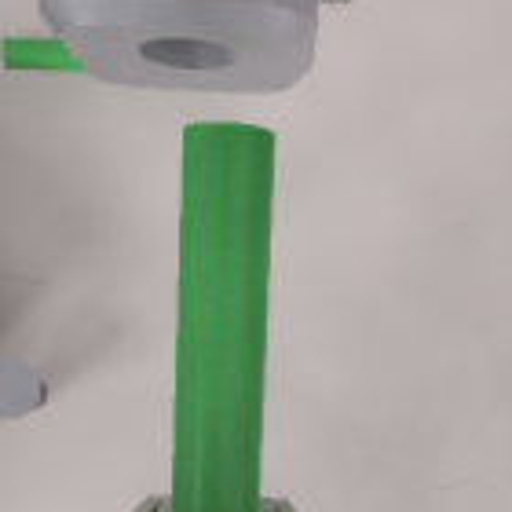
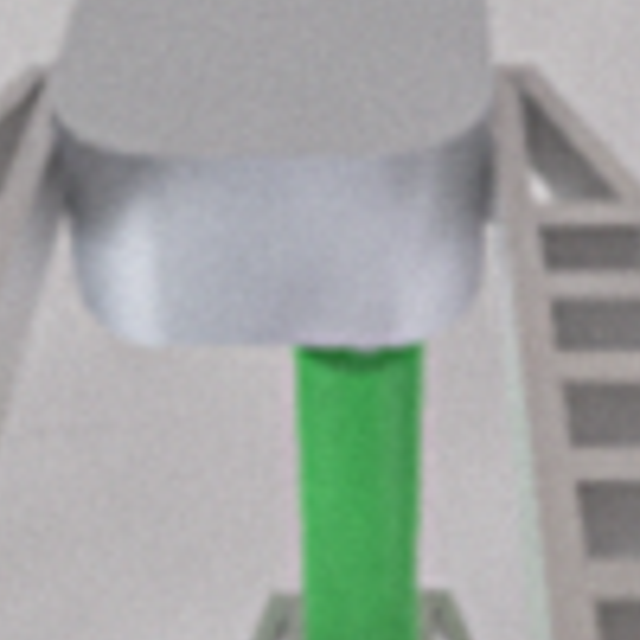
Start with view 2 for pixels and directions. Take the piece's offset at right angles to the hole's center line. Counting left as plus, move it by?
5 mm
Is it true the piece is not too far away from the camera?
No
